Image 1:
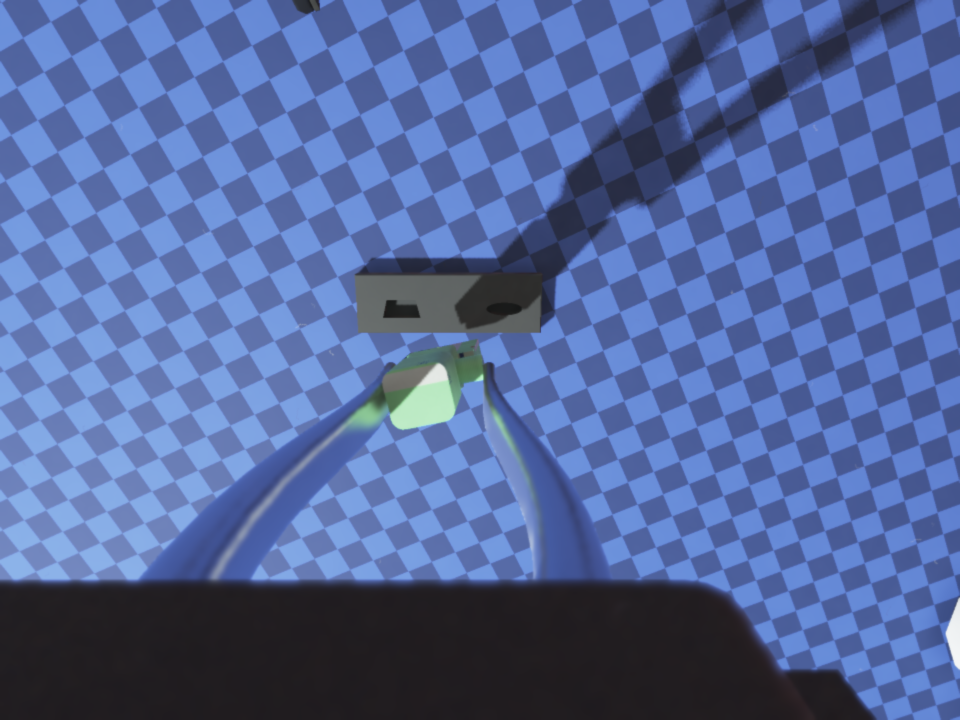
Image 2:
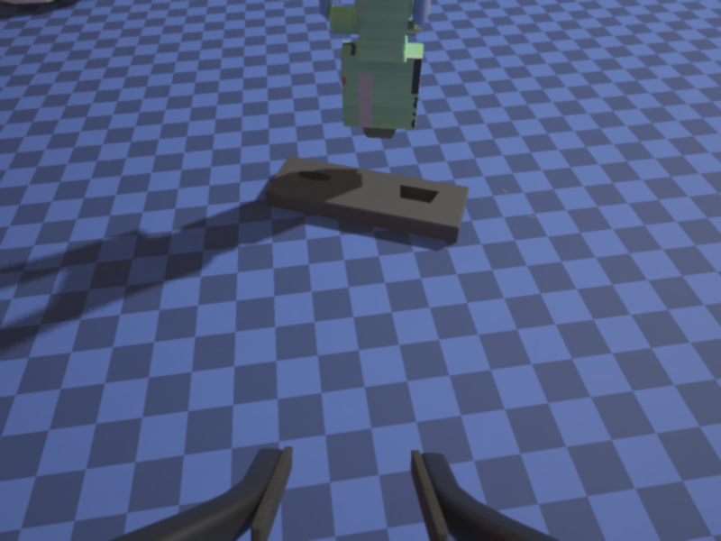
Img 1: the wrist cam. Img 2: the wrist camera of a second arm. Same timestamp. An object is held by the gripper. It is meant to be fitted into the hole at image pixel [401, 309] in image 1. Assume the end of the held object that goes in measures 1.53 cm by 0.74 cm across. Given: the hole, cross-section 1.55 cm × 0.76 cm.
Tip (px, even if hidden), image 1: (447, 354)
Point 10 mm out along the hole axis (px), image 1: (397, 313)
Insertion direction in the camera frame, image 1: [0.00, -0.26, 0.96]
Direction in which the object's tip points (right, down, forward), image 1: [0.04, -0.18, 0.98]
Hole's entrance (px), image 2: (417, 194)
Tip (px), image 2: (379, 133)
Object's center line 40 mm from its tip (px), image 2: (382, 33)
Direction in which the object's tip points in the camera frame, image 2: [0.00, 0.58, 0.81]
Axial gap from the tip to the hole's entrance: 13.5 mm
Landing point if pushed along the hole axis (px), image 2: (378, 161)
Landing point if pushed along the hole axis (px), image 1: (449, 346)
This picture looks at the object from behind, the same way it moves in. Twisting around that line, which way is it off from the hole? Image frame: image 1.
Counterclockwise.
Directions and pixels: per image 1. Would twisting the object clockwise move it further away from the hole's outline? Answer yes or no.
No
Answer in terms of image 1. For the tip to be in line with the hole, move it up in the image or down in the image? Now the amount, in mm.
Up, 15.6 mm
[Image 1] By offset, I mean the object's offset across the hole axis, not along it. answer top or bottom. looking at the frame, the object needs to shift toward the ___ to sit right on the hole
top
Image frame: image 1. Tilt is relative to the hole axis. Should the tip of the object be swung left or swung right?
It should be swung left.
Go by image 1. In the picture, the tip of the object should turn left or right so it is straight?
left
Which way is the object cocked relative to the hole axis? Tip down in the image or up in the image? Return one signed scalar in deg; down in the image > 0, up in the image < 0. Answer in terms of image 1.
5.0
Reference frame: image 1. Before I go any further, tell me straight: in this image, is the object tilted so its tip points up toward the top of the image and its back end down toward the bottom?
No
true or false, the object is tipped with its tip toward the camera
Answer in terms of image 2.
false
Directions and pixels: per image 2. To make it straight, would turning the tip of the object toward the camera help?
Yes
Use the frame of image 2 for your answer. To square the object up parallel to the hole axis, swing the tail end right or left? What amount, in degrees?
Left, 1.4°
